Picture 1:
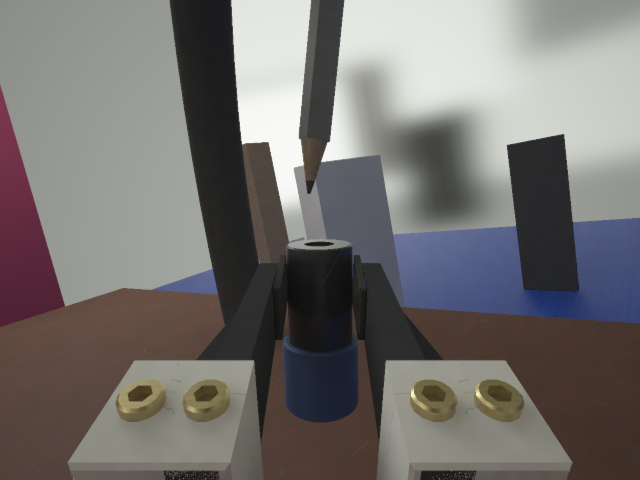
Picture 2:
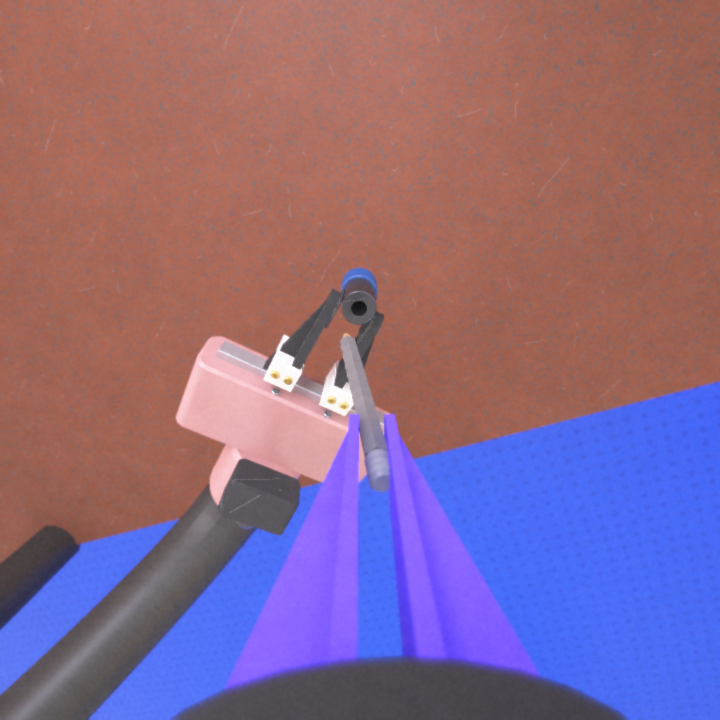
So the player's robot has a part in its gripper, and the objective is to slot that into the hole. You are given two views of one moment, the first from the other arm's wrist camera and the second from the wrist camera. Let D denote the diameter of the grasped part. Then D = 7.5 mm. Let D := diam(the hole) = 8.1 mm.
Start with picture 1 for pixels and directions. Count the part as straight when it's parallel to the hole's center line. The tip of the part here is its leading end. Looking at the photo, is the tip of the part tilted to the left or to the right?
To the left.

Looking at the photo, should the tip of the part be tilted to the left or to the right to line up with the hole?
To the right.

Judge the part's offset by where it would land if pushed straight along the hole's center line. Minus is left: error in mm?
-2.4 mm

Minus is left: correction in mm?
2.4 mm

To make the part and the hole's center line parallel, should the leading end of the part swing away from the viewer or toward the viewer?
Away

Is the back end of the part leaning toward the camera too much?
No

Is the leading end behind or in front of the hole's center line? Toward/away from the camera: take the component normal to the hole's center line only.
In front

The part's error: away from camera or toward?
Toward the camera.
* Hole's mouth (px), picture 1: [319, 243]
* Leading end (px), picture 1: [308, 194]
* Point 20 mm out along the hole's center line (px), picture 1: [317, 168]
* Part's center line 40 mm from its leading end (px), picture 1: [326, 18]
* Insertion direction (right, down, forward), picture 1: [0.02, 0.99, 0.15]
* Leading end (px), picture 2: [345, 332]
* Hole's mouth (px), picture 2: [359, 308]
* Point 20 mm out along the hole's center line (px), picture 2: [358, 322]
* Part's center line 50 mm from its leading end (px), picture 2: [358, 382]
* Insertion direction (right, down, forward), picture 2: [0.00, -0.42, 0.91]
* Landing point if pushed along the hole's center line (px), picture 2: [346, 322]
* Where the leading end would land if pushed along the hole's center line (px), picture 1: [310, 250]
